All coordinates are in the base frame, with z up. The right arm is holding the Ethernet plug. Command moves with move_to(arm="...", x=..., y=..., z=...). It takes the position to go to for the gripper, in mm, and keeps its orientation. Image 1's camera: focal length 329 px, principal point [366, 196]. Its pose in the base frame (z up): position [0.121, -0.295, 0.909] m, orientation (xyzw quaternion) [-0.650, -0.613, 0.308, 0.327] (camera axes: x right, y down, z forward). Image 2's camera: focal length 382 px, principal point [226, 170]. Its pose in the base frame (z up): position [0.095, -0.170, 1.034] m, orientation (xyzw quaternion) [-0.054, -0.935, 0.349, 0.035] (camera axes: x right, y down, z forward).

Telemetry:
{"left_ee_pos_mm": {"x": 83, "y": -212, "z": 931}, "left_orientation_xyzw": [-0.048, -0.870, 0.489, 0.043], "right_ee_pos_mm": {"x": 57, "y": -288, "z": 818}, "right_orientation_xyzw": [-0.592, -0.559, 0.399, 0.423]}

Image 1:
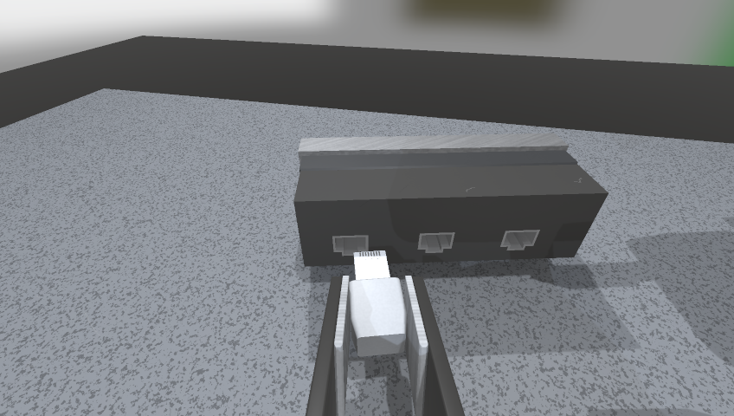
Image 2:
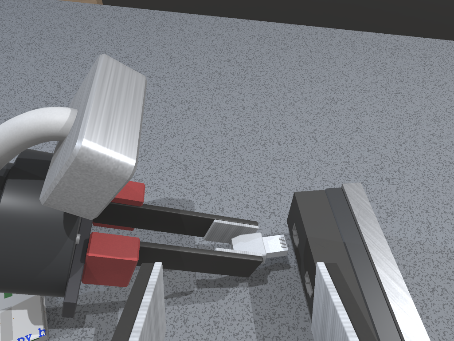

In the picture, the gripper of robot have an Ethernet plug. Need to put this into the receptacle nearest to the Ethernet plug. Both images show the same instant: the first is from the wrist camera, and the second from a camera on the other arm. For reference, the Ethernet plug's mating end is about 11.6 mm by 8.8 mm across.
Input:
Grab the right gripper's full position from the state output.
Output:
{"x": 57, "y": -288, "z": 818}

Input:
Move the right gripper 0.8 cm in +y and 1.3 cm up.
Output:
move_to(arm="right", x=57, y=-280, z=831)
